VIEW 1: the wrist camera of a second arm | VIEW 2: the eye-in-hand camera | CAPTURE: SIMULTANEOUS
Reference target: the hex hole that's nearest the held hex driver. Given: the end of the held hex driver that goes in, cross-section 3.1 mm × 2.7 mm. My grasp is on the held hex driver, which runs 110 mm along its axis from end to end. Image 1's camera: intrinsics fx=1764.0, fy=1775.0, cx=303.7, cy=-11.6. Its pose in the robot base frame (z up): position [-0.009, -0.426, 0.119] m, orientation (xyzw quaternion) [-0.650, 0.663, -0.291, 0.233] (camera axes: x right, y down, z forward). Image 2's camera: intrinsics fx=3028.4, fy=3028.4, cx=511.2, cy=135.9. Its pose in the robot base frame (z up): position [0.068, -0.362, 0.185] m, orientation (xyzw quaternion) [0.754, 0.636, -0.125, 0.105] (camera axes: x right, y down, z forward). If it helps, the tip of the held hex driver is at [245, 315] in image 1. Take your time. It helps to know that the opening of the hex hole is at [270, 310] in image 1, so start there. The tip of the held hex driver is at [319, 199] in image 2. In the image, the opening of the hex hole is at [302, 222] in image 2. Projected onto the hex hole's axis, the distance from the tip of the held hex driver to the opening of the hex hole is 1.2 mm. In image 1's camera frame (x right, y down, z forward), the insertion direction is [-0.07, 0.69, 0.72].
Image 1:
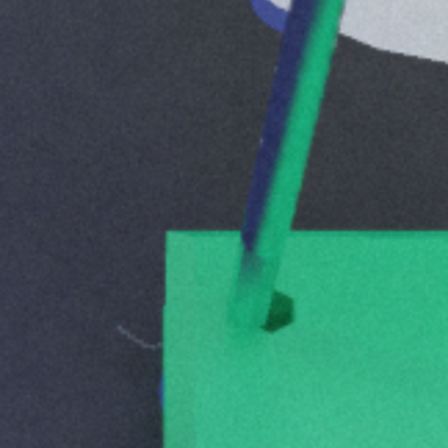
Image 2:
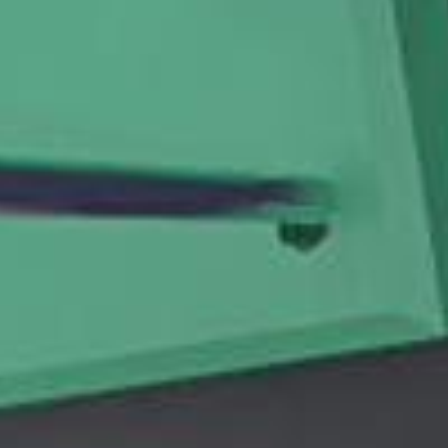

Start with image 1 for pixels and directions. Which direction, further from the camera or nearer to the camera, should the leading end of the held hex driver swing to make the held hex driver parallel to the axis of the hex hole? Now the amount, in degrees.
nearer, 2 deg
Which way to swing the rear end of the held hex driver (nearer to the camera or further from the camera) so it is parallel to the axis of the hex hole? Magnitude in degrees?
further, 2 deg
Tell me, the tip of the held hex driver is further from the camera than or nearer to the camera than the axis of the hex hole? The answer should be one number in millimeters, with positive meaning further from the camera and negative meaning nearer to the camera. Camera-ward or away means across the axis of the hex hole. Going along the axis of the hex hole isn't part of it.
-1.4
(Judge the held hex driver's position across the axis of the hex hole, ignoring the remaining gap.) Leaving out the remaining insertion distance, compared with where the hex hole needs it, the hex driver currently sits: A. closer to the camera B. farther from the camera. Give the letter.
A
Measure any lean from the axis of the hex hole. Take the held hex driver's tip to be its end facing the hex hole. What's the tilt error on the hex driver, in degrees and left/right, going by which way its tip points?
5° left
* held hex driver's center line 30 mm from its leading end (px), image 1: [307, 47]
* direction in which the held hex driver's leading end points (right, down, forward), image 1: [-0.14, 0.65, 0.75]
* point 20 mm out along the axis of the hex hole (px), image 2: [162, 232]
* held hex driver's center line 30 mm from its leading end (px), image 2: [56, 188]
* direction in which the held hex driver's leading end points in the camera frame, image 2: [0.40, 0.04, 0.92]
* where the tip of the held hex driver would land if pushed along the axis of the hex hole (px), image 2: [326, 198]
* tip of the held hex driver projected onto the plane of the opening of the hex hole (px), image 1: [244, 324]
